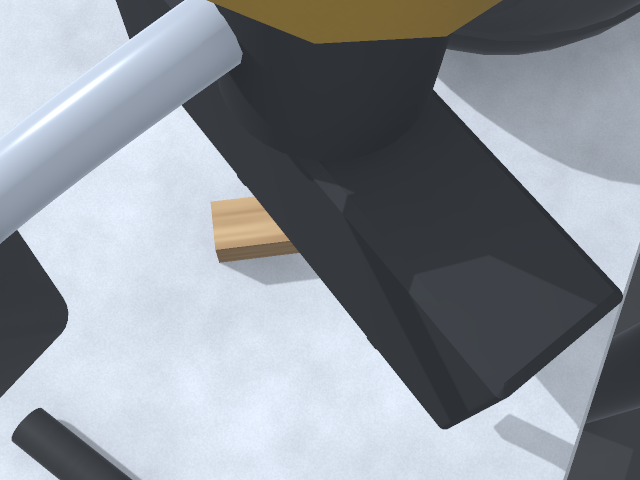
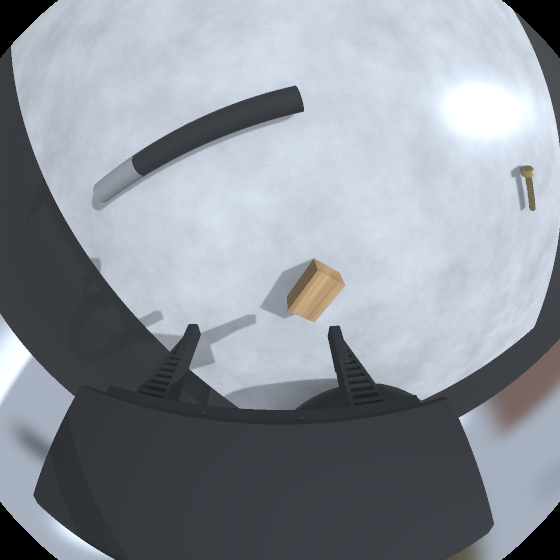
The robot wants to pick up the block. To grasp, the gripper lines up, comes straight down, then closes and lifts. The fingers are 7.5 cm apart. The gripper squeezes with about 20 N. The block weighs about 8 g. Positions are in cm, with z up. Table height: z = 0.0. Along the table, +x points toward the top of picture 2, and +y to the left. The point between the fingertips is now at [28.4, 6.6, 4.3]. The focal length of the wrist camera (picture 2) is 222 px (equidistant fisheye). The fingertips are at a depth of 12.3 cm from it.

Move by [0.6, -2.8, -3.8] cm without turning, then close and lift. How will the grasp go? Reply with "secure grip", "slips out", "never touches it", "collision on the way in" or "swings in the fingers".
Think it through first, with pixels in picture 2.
Open fingertips: [252, 287] and [358, 287]
Their height above the table: 0.5 cm
Way in: clear.
The fingers overlap it by 1.2 cm from their tips.
Width at the pads: 2.7 cm
Once gripped, the pads press on it about 10° from head-on.
Weight: about 8 g
Center of mass: [314, 291], 0.1 cm horizontally from the middle of where it's gripped
The pads can hold that.
Answer: secure grip
